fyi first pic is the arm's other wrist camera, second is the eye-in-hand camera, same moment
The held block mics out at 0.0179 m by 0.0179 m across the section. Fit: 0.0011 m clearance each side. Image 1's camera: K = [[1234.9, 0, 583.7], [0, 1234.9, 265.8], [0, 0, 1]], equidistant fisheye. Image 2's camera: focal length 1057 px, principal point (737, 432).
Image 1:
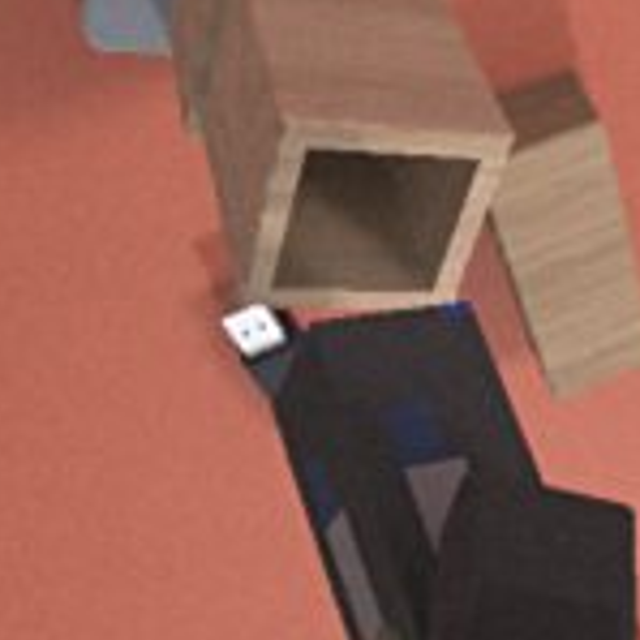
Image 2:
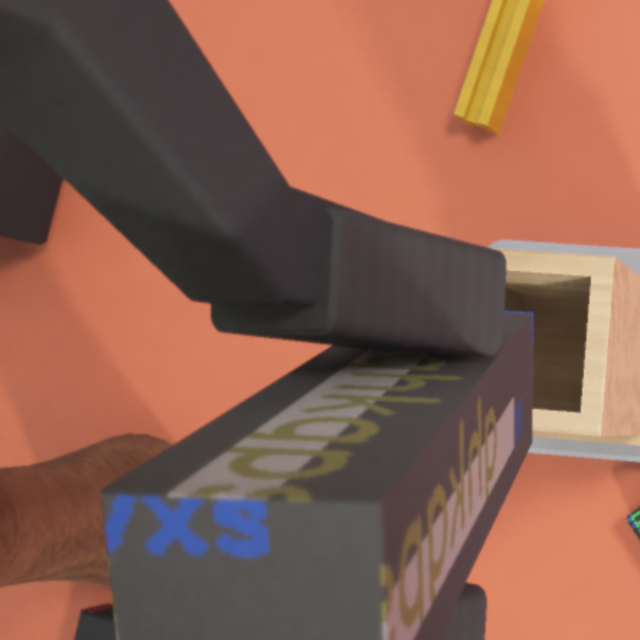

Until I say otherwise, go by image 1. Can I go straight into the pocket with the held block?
Not yet. Tilt the held block's back end 18 degrees closer to the camera, pivoting on its tip. Move the held block 5.1 mm right and 4.2 mm closer to the camera. Then guide it straight in.
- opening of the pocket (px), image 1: (373, 224)
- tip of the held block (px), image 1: (367, 353)
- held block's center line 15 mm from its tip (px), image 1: (412, 480)
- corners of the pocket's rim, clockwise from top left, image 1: (306, 147), (481, 158), (432, 292), (270, 289)
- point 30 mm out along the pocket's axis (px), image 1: (446, 427)
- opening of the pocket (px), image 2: (519, 339)
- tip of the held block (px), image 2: (465, 374)
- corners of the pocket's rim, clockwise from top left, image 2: (458, 267), (591, 276), (580, 413), (447, 402)
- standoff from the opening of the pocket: 14.1 mm
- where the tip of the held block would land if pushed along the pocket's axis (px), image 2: (498, 379)
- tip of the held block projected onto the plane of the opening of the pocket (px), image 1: (339, 265)

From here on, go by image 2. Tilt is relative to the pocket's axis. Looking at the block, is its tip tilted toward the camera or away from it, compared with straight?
away
